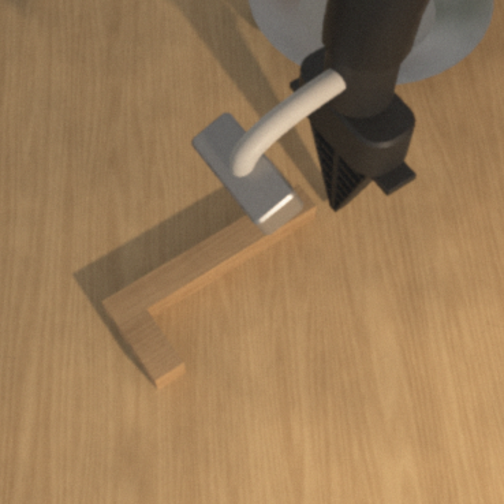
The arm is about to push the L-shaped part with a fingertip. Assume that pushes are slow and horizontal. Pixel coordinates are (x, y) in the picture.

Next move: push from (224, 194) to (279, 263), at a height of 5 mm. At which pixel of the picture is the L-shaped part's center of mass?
(200, 277)

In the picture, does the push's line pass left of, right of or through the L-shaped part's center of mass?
Right of it

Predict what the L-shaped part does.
It slides, and turns clockwise by about 25° (seen from above).
